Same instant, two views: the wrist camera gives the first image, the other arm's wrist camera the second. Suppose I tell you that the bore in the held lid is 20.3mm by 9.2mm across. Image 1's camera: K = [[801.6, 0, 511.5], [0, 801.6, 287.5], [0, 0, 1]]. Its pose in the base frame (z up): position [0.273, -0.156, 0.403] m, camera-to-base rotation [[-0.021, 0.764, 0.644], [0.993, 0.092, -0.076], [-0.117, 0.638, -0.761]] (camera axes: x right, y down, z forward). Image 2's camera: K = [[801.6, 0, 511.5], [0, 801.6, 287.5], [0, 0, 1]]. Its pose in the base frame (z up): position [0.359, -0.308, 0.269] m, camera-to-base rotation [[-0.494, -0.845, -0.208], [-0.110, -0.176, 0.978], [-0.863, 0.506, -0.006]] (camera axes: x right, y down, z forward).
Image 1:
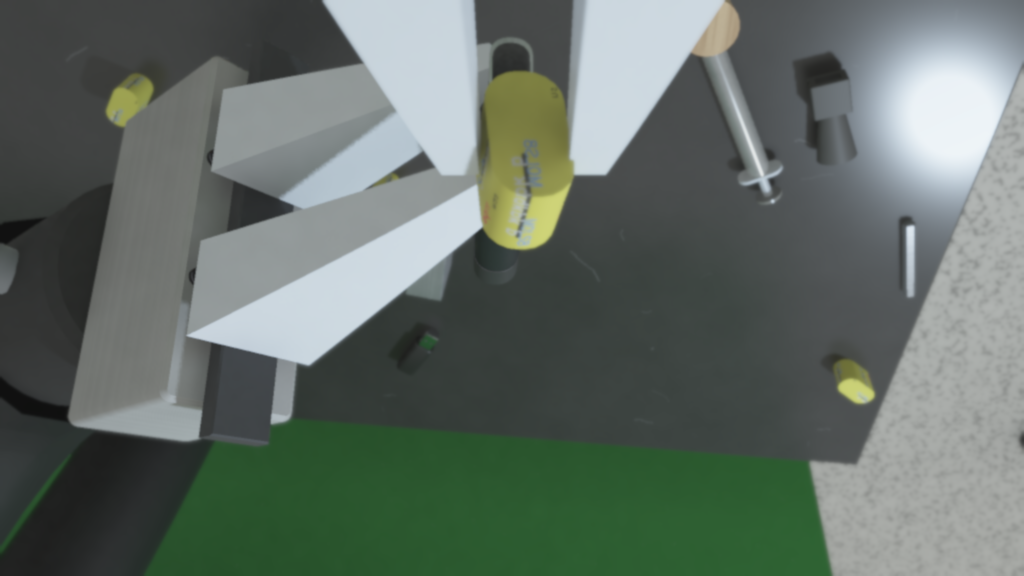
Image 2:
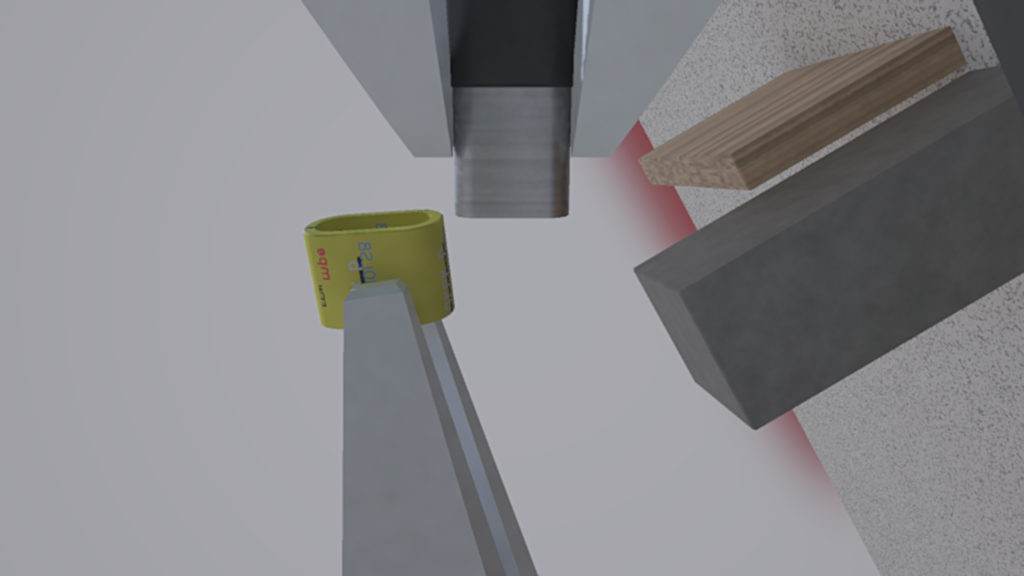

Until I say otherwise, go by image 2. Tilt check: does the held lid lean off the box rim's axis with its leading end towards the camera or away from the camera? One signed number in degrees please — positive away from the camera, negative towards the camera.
-4
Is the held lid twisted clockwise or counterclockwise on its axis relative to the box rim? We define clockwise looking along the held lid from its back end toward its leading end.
Counterclockwise
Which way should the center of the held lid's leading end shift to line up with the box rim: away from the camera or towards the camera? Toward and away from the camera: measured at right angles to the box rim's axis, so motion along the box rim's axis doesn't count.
Towards
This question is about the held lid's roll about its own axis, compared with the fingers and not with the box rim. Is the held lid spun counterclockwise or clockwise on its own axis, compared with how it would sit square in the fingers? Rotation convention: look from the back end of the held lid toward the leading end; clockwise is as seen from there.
Counterclockwise
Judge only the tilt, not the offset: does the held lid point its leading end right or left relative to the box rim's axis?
Left
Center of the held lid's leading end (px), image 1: (514, 189)
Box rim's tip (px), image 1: (511, 80)
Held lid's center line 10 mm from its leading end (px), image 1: (522, 157)
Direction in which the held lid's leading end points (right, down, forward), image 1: [-0.14, 0.43, 0.89]
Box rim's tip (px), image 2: (511, 213)
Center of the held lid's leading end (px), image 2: (372, 221)
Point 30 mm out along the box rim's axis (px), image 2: (511, 377)
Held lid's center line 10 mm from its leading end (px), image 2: (381, 276)
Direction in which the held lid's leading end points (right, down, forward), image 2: [-0.09, -0.93, -0.35]
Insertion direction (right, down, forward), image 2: [0.00, -0.96, -0.27]
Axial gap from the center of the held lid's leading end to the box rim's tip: 1.4 mm
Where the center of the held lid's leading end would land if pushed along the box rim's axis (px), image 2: (372, 213)
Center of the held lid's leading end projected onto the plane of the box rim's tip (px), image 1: (513, 193)
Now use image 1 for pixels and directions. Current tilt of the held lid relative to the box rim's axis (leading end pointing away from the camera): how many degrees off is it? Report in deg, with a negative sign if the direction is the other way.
-6
